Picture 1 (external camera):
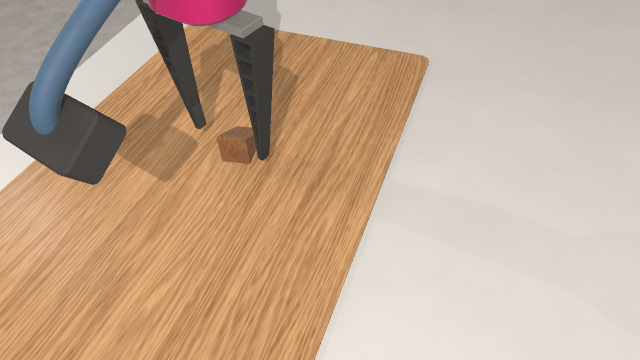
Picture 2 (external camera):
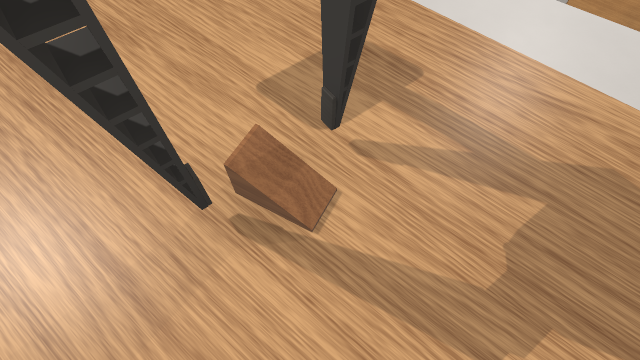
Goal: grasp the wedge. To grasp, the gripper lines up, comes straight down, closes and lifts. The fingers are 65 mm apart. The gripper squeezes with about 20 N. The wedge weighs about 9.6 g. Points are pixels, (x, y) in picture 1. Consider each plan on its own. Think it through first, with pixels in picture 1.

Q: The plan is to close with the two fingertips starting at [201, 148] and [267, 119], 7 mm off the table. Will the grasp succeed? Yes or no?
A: Way in: clear.
The fingers overlap it by 9 mm from their tips.
They meet a corner or a slope.
That's too steep for friction to hold.
Answer: No

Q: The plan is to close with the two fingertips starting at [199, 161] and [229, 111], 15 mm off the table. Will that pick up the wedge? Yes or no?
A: Way in: clear.
Between the pads: nothing. They close 3 mm to the side of it.
Answer: No
